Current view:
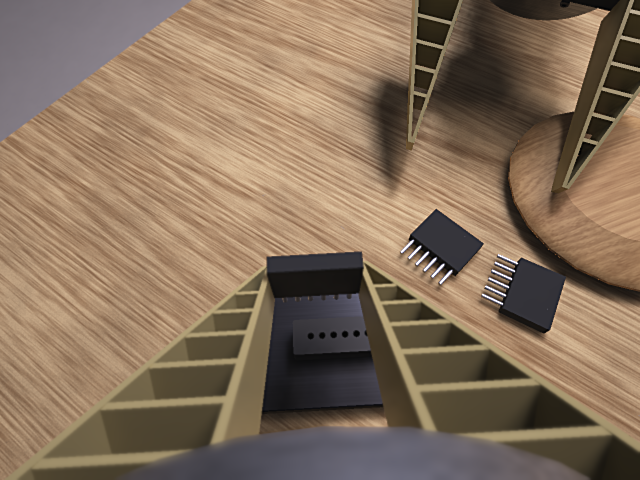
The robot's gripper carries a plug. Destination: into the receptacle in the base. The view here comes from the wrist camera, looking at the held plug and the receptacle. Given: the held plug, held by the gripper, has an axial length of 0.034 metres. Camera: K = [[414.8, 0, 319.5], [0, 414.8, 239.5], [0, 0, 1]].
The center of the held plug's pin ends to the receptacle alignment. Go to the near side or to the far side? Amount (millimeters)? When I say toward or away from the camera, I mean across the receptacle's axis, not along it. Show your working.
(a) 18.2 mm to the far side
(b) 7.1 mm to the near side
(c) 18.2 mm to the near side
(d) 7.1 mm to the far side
Leading end at (317, 298), receptacle at (339, 334)
Gap along the axis ≈ 25.7 mm
Pushed straight in, it lands at (318, 318)
Its miss has a component of 15.5 px to the far side
Scale that way ≈ 2.19 px/mm
Offset = 15.5 / 2.19 = 7.1 mm
Answer: b
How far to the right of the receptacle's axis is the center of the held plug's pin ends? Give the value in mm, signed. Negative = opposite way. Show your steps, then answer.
Leading end at (317, 298), receptacle at (339, 334)
Gap along the axis ≈ 25.7 mm
Pushed straight in, it lands at (318, 318)
Its miss has a component of 21.5 px left
Scale that way ≈ 2.24 px/mm
Offset = 21.5 / 2.24 = 9.6 mm
Answer: -9.6
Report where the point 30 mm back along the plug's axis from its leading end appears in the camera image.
(314, 266)
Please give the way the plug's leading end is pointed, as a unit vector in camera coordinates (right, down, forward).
[0.02, 0.48, 0.88]
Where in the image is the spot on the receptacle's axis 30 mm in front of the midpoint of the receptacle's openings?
(341, 312)
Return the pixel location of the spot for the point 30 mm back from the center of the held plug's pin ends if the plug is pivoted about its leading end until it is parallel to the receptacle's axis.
(315, 266)
